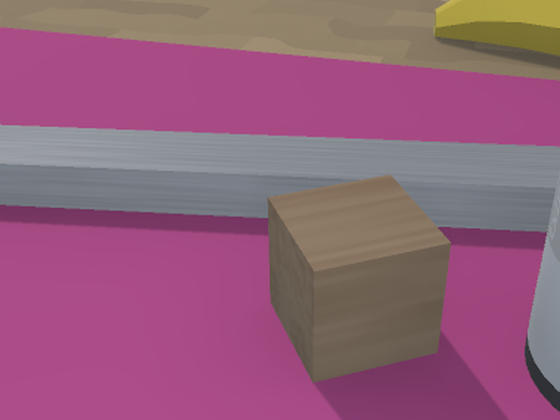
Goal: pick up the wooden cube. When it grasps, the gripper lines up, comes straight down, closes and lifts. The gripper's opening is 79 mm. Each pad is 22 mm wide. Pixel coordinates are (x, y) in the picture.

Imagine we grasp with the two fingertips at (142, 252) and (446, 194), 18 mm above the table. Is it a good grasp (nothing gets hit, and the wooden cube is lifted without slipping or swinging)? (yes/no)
no
